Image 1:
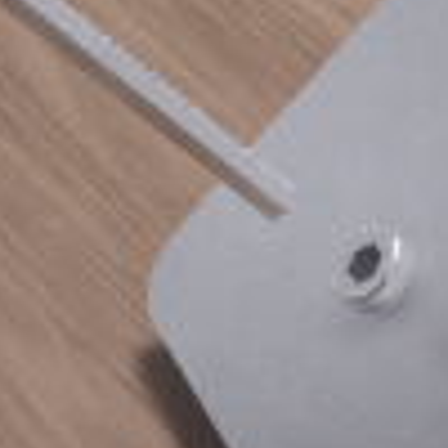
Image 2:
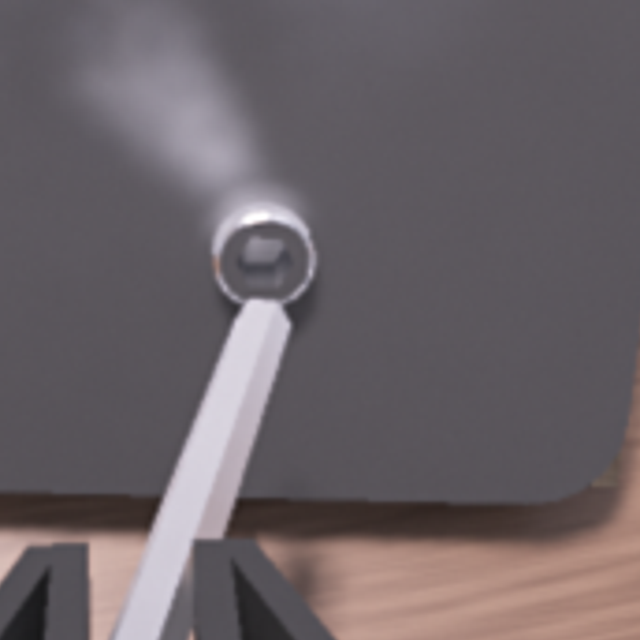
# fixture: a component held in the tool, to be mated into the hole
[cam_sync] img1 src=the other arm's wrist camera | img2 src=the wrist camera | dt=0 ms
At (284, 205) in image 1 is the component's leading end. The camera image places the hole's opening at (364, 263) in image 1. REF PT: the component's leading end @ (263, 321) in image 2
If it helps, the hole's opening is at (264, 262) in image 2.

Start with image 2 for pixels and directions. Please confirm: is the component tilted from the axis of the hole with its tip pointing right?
yes

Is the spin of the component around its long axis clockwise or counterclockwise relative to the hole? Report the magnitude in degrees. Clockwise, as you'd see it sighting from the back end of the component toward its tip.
counterclockwise, 3°

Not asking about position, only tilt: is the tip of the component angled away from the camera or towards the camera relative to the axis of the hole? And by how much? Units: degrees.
away, 4°

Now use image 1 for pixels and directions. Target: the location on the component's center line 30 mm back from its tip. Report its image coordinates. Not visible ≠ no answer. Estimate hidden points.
(92, 52)

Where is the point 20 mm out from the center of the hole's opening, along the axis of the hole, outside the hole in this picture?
(253, 185)

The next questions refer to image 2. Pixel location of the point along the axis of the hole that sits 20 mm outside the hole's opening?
(283, 350)

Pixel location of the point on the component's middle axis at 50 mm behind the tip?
(153, 627)

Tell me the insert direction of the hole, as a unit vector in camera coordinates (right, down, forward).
[-0.04, -0.27, 0.96]

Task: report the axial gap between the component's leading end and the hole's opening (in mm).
13.9 mm

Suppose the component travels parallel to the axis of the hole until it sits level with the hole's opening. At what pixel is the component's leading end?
(252, 263)

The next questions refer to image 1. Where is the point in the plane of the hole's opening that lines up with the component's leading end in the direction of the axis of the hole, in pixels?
(359, 259)

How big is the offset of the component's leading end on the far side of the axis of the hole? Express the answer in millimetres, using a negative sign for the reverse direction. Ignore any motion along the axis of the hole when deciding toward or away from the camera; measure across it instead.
+1.2

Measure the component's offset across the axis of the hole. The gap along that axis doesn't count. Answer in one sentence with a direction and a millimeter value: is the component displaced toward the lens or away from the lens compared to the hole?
It is displaced 1.2 mm away from the lens.
